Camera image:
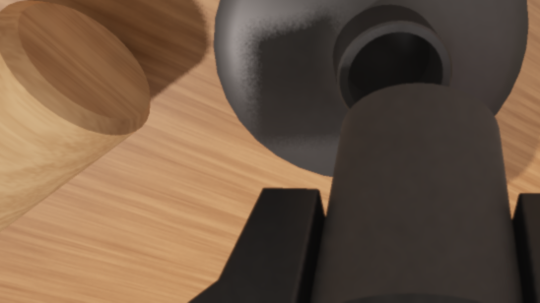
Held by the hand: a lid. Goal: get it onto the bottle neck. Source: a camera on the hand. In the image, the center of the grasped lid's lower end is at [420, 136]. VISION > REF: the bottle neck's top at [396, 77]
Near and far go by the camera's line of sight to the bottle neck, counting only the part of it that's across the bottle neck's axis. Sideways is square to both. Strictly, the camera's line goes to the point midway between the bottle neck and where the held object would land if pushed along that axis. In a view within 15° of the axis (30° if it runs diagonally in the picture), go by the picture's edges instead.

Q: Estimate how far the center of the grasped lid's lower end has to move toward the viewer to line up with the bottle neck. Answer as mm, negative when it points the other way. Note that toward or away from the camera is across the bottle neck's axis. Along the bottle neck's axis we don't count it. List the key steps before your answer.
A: Leading end at [420, 136], bottle neck at [396, 77]
Gap along the axis ≈ 9.0 mm
Pushed straight on, it lands at [408, 110]
Its miss has a component of 34.8 px away from the viewer
Scale that way ≈ 4.92 px/mm
Offset = 34.8 / 4.92 = 7.1 mm
=> 7.1
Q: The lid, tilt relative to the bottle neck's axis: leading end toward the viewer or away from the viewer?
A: toward
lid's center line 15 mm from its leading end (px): [418, 223]
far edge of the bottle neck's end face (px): [416, 121]
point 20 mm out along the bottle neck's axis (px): [424, 138]
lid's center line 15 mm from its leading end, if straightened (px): [446, 195]
